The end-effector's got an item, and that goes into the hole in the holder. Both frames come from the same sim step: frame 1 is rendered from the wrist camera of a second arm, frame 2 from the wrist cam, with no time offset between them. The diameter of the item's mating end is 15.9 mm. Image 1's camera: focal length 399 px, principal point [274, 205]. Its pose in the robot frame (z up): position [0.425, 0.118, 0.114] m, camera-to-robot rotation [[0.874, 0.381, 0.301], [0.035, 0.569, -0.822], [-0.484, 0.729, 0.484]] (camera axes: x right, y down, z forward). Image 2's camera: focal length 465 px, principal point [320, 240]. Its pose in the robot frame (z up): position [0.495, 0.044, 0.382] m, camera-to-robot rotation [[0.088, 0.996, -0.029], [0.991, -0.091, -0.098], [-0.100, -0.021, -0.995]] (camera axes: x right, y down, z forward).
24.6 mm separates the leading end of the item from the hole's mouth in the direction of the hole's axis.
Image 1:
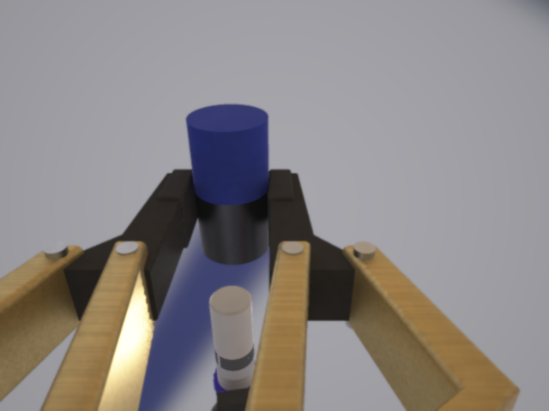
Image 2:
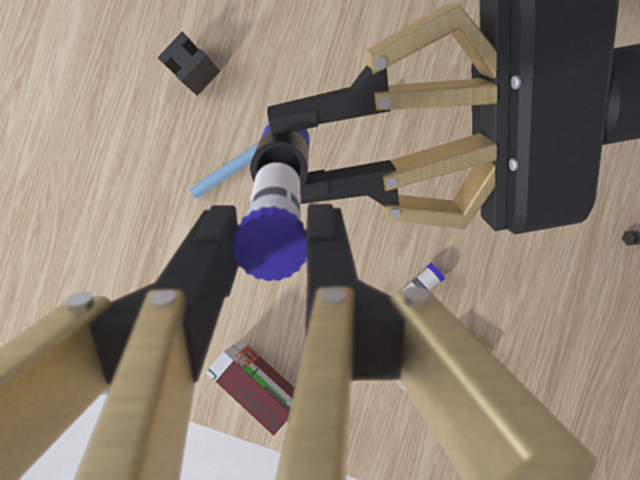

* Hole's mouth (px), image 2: [279, 170]
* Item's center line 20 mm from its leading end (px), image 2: [275, 205]
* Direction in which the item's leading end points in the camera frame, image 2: [-0.04, -0.45, 0.89]
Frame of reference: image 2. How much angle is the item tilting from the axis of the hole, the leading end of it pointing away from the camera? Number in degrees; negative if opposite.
+1
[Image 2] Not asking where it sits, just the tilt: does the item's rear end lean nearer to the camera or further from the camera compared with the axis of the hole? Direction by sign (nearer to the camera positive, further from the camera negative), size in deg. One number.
+1
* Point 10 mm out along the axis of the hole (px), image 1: [237, 265]
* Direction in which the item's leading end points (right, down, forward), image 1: [0.00, -0.87, -0.49]
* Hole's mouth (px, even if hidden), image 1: [235, 242]
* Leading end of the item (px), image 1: [230, 298]
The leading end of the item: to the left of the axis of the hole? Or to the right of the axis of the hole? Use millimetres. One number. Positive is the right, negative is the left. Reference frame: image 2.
+1
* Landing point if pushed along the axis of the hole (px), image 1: [226, 246]
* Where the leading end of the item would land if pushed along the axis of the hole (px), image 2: [282, 162]
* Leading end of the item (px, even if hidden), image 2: [277, 183]
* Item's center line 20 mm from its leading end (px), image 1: [233, 336]
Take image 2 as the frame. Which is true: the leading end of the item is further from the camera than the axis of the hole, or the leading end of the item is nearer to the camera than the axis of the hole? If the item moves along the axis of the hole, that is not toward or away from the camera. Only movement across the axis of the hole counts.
Nearer
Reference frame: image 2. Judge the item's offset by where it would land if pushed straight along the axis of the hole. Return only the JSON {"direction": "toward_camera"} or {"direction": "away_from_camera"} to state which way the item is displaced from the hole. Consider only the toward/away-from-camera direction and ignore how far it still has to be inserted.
{"direction": "toward_camera"}
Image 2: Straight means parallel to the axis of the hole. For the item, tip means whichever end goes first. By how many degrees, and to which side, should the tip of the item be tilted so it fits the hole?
2° to the right
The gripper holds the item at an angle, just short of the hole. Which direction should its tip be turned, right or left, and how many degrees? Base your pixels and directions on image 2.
Right, 2 degrees
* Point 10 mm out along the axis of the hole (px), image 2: [277, 178]
